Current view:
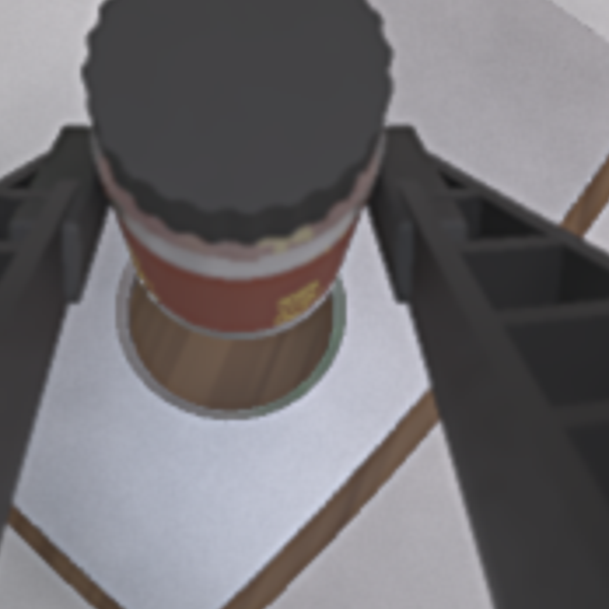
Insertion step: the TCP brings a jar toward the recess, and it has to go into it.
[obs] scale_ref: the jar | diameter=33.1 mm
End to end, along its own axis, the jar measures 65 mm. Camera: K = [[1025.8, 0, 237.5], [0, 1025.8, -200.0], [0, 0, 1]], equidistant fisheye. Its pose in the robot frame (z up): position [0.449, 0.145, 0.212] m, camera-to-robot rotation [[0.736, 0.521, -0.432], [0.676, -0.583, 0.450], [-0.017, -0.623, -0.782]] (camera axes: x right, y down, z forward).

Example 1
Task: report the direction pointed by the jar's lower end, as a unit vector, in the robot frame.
[0.01, -0.03, -1.00]

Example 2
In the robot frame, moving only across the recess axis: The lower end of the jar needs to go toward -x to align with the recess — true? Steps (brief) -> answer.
Move to the right ≈ -1.8 mm, along [0.74, 0.68, 0.00]
Move toward the bottom of the picture ≈ 6.3 mm, along [0.68, -0.74, 0.00]
x: -1.8 × 0.74 + 6.3 × 0.68 = 3.0 mm
Answer: No

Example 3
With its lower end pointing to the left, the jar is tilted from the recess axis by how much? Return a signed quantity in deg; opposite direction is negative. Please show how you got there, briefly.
Lower end at [237, 240]
50 mm back along its center line: [237, 121]
If it were straight, that would be at [230, 133]
The difference has a component of 7.8 px to the right
At about 8.94 px/mm, that's 7.8 / 8.94 = 0.9 mm
Its rear end leans asin(0.9 / 50) = 1° that way, so its lower end points to the left
Answer: 1

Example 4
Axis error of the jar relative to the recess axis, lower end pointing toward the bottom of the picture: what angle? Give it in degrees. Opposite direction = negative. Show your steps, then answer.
Lower end at [237, 240]
50 mm back along its center line: [237, 121]
If it were straight, that would be at [230, 133]
The difference has a component of 12.7 px toward the top of the picture
At about 8.25 px/mm, that's 12.7 / 8.25 = 1.5 mm
Its rear end leans asin(1.5 / 50) = 2° that way, so its lower end points toward the bottom of the picture
Answer: 2

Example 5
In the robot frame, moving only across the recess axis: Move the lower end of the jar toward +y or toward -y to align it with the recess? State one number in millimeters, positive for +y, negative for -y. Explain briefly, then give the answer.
Move to the right ≈ -1.8 mm, along [0.74, 0.68, 0.00]
Move toward the bottom of the picture ≈ 6.3 mm, along [0.68, -0.74, 0.00]
y: -1.8 × 0.68 + 6.3 × -0.74 = -5.9 mm
Answer: -5.9

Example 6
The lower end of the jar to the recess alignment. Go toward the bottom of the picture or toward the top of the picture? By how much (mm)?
Down, 6.3 mm

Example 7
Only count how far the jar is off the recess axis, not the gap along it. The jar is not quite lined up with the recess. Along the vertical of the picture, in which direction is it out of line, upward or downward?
Upward

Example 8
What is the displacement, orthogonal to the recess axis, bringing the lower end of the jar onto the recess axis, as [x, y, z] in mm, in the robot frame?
[2.9, -5.8, 0.0]

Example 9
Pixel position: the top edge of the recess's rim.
[230, 211]

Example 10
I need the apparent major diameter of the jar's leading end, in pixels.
186 px

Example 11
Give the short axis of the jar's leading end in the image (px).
173 px

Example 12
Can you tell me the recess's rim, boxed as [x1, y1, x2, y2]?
[126, 212, 335, 409]

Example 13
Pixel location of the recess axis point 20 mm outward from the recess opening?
[227, 287]

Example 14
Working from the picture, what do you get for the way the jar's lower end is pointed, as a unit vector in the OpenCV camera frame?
[0.00, 0.65, 0.76]

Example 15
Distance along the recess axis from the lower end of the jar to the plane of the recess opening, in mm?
Can't tell exactly when looking along the axis: about 17 to 37 mm. A side view would help.

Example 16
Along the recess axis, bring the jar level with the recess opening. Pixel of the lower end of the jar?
[240, 275]

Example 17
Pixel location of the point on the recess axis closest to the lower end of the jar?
[226, 278]
